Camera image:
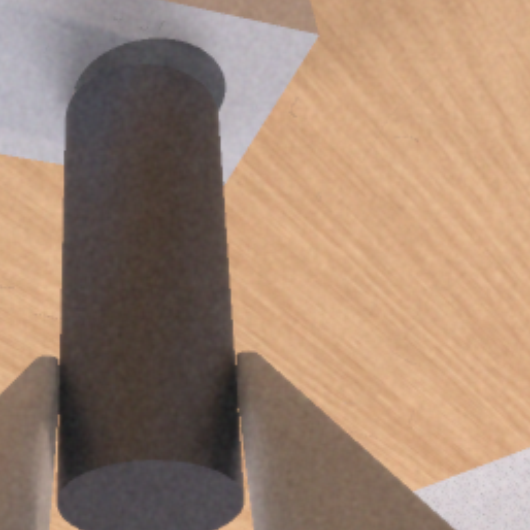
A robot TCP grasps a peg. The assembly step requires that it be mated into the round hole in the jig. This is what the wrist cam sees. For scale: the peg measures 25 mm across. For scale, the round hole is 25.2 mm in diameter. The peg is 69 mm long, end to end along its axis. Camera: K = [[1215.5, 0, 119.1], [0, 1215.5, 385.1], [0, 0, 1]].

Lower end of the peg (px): (141, 121)
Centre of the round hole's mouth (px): (149, 97)
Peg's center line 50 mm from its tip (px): (147, 383)
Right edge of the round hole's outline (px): (225, 84)
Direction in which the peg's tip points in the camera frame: [-0.01, -0.85, 0.52]
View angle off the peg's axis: 46°
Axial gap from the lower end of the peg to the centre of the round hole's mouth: 3.5 mm
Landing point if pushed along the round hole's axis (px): (139, 105)
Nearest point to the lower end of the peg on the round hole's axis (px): (151, 113)

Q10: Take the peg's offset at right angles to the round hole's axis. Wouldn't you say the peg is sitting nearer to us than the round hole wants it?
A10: No

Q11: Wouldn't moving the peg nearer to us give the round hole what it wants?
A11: Yes

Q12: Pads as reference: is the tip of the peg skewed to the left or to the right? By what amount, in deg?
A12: 0°

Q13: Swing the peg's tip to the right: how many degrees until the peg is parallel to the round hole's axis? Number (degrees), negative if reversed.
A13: -5

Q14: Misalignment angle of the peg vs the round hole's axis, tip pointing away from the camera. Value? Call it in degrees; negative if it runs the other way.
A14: +1

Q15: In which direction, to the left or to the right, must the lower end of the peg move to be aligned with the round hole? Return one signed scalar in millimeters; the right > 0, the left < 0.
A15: +1.7

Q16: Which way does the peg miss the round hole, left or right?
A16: left
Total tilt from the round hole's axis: 6°
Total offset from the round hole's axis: 2.3 mm
